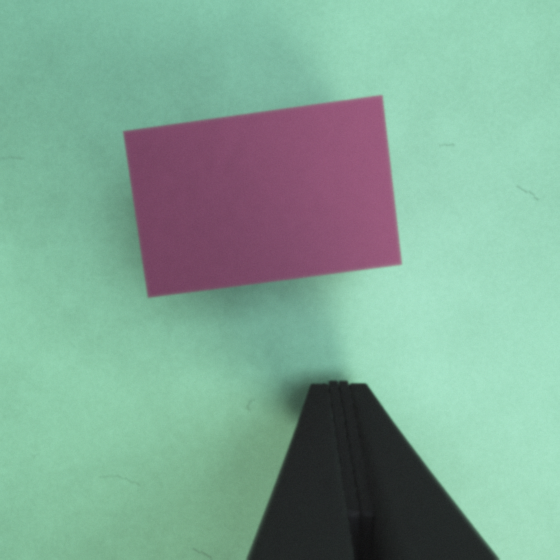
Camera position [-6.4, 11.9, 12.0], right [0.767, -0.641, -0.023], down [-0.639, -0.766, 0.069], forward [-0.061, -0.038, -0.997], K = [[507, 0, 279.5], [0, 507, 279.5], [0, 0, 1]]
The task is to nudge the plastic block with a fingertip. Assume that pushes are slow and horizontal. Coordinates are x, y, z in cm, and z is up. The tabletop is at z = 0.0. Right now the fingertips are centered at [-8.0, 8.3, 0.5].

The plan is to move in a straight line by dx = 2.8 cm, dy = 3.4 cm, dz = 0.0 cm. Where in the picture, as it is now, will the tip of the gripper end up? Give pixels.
[336, 220]

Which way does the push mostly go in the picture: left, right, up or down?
up

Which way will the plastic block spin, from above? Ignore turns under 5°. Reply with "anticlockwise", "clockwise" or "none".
anticlockwise

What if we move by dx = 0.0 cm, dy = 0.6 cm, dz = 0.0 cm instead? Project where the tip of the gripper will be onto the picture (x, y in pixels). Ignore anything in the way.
[321, 393]

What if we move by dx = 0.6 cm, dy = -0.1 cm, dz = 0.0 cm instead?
[358, 399]
